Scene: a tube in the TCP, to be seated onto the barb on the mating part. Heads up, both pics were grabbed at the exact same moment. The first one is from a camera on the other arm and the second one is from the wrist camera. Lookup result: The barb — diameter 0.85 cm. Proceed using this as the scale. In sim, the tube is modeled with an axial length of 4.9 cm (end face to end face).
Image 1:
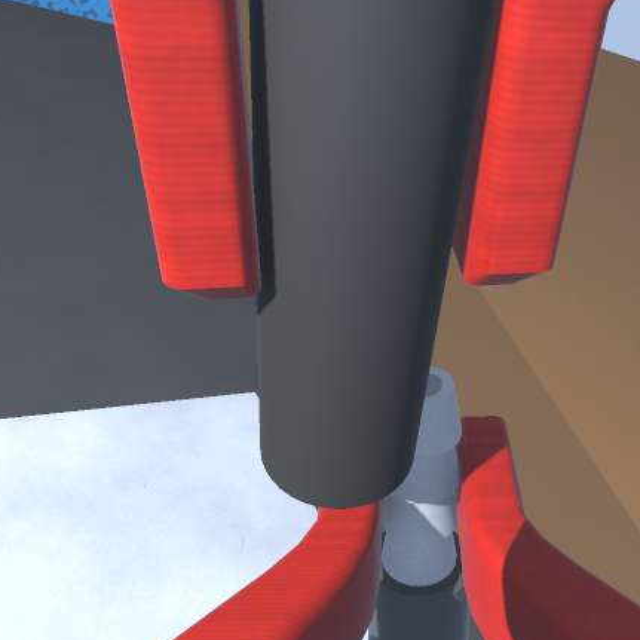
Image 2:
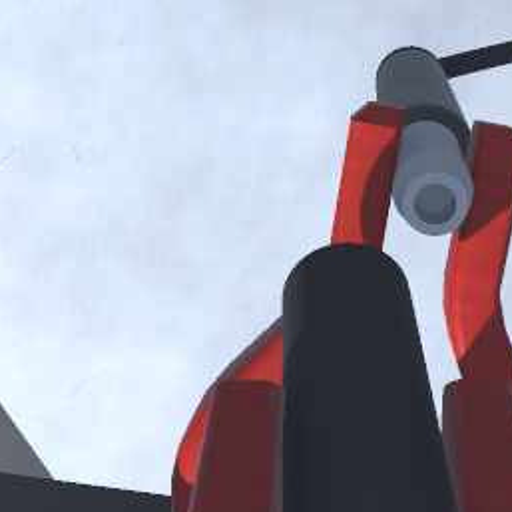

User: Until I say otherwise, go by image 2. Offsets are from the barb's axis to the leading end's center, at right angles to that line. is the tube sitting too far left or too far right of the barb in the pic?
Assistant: too far left

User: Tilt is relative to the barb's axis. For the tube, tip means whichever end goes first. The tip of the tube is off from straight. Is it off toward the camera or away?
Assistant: toward

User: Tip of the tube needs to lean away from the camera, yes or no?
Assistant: Yes

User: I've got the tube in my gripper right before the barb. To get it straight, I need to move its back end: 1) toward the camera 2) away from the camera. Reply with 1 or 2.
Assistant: 1

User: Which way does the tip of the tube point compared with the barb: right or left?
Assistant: Left

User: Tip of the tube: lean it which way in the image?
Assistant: Right

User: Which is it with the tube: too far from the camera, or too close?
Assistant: Too far from the camera, 9.1 mm.

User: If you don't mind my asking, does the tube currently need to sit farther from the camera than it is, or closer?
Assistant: closer

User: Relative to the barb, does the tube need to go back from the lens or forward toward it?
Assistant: Forward toward the lens, 9.1 mm.
